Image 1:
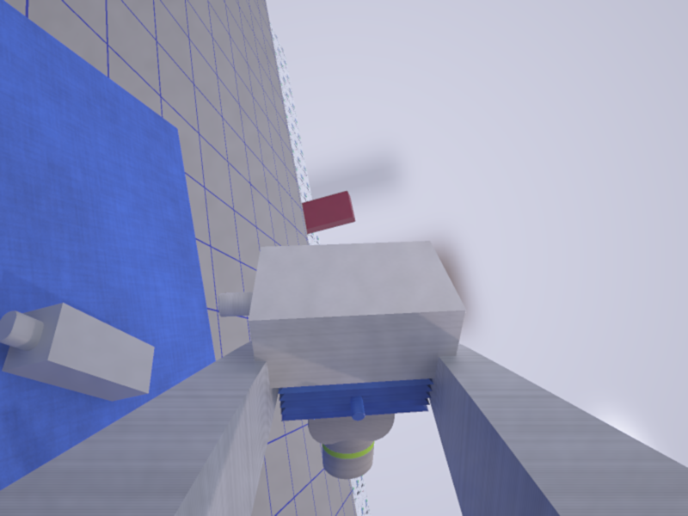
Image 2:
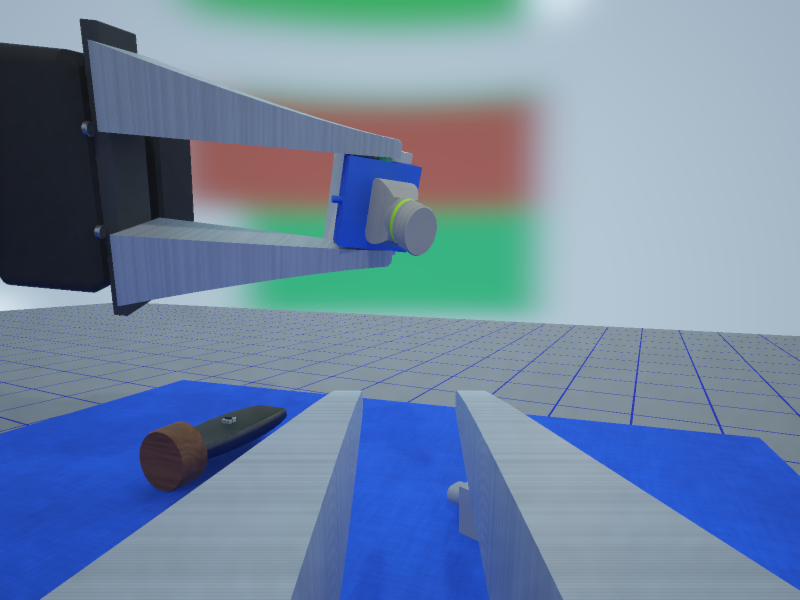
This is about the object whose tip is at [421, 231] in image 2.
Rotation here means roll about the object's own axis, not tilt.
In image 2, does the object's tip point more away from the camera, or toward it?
toward
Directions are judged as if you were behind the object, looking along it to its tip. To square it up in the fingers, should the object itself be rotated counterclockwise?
no
